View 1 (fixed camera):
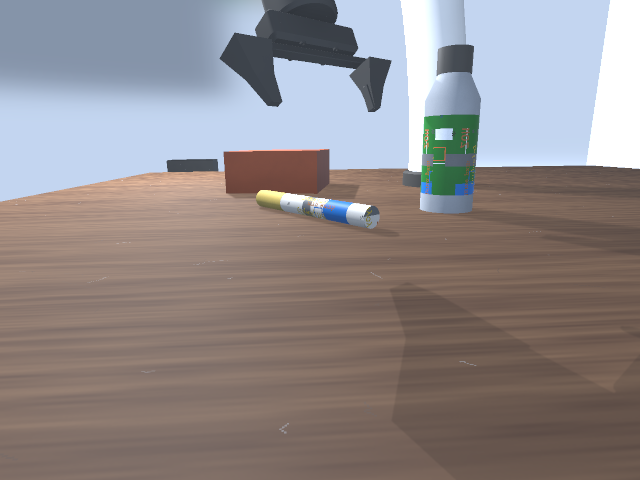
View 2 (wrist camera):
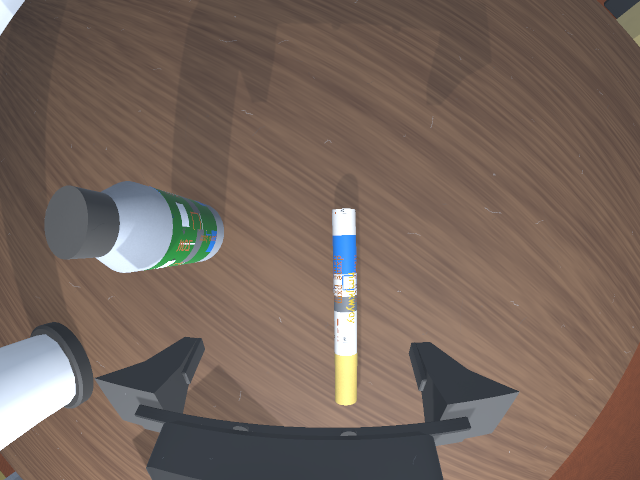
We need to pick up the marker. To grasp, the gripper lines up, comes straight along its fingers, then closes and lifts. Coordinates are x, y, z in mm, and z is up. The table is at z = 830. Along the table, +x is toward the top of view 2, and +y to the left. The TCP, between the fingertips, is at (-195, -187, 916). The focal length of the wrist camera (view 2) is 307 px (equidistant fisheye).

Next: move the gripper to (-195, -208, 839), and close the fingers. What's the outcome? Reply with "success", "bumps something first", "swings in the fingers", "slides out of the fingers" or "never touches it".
success
